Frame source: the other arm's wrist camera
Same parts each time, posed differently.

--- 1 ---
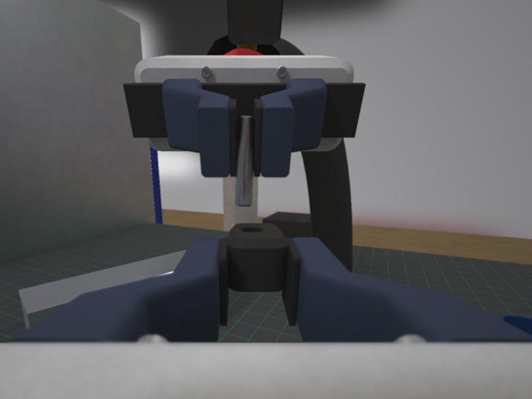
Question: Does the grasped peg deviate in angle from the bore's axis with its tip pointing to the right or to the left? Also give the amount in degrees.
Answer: 1° left
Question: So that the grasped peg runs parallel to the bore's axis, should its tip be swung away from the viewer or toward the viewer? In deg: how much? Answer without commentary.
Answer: 3° away
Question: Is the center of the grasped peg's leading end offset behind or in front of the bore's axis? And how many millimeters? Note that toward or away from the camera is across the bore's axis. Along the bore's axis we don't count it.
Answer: 3.9 mm behind
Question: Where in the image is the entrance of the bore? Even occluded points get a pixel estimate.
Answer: [252, 229]
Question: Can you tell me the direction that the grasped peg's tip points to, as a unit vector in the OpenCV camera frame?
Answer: [-0.03, 0.98, 0.21]
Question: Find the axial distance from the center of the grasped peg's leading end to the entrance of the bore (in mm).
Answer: 7.2

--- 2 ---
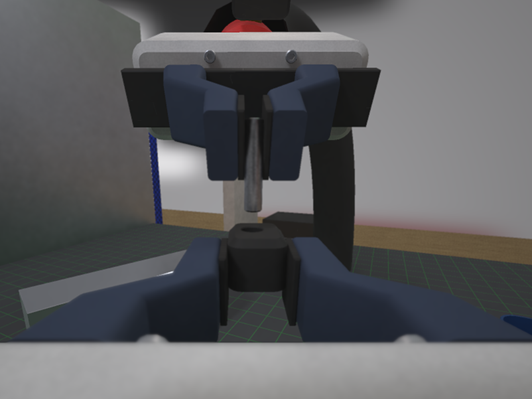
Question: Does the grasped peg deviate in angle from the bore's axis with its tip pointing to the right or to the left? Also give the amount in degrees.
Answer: 0°
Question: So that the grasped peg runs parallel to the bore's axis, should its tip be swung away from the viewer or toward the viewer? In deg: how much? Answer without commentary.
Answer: 0°
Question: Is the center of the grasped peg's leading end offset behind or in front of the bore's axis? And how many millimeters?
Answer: 0.1 mm in front
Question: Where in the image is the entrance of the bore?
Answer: [252, 229]
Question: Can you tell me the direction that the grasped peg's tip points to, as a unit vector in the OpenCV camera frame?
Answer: [0.00, 0.97, 0.26]
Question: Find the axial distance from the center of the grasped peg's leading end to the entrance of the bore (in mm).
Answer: 6.2
